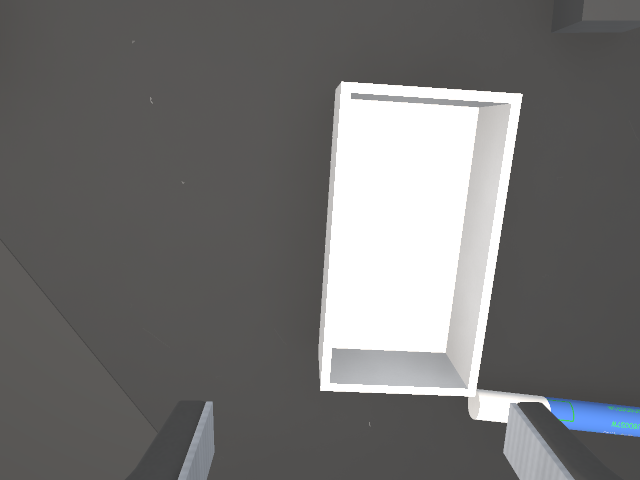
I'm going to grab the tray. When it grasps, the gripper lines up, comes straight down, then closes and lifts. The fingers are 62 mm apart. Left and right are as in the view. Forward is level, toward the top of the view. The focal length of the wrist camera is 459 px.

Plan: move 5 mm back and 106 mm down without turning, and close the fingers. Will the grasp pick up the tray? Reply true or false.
false
